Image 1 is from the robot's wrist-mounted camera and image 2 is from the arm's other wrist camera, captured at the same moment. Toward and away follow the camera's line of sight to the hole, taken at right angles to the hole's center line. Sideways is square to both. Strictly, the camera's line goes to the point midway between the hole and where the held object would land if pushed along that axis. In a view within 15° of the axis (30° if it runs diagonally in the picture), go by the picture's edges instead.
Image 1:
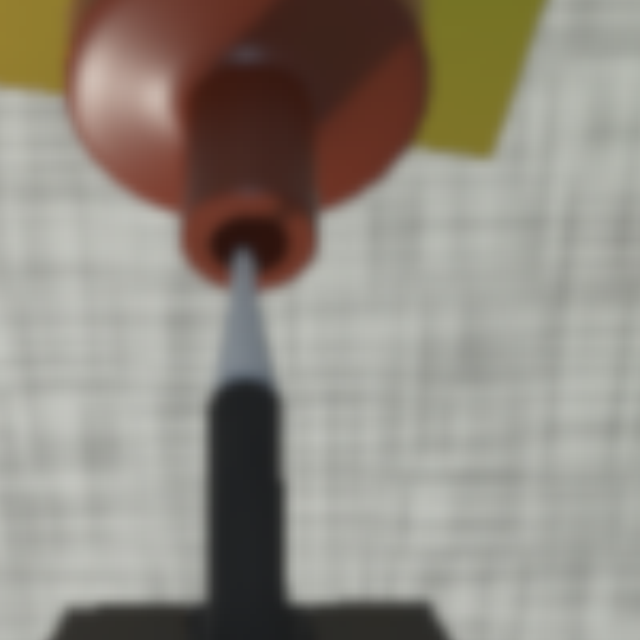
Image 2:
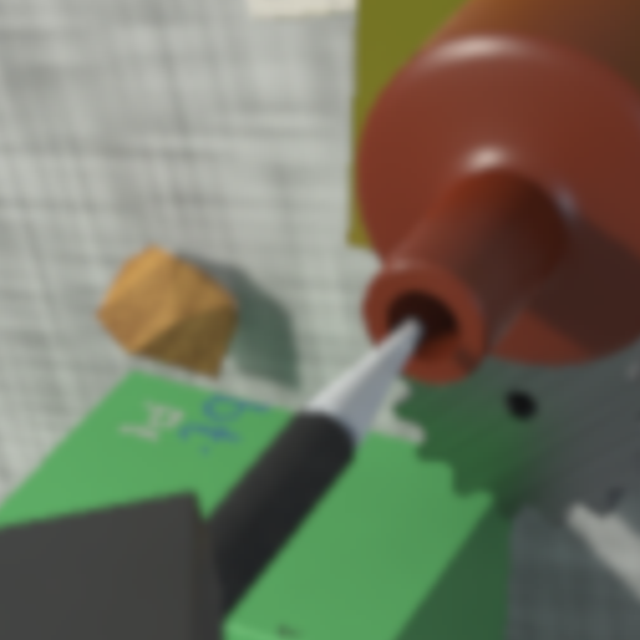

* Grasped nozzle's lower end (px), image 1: x=242, y=257
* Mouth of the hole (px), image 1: x=250, y=244
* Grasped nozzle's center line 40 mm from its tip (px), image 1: x=248, y=613
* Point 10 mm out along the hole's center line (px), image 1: x=251, y=323
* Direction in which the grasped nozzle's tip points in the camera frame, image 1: [-0.01, -0.68, 0.73]
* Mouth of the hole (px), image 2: x=422, y=326
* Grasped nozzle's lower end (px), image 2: x=413, y=329
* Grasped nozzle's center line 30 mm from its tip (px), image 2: x=253, y=523
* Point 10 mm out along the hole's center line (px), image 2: x=373, y=385
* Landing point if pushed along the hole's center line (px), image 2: x=421, y=320
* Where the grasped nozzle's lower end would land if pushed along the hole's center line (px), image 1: x=242, y=245
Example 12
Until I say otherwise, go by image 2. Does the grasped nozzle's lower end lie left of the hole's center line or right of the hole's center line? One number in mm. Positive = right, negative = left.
-0.5
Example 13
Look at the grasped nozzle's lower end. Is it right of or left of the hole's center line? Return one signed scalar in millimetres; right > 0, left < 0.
-0.5
